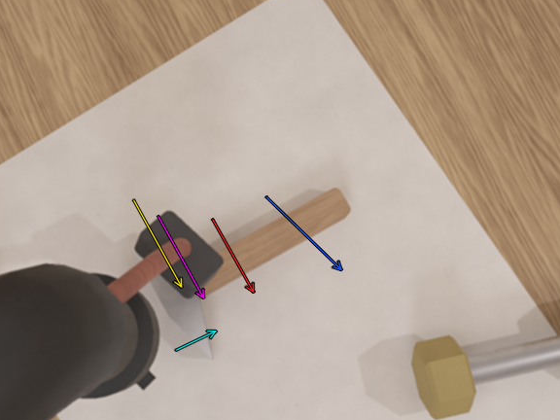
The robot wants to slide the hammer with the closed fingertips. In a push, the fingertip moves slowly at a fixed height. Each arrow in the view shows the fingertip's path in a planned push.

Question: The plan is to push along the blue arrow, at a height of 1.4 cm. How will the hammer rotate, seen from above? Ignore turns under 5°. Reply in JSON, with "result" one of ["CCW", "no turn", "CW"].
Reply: {"result": "CW"}
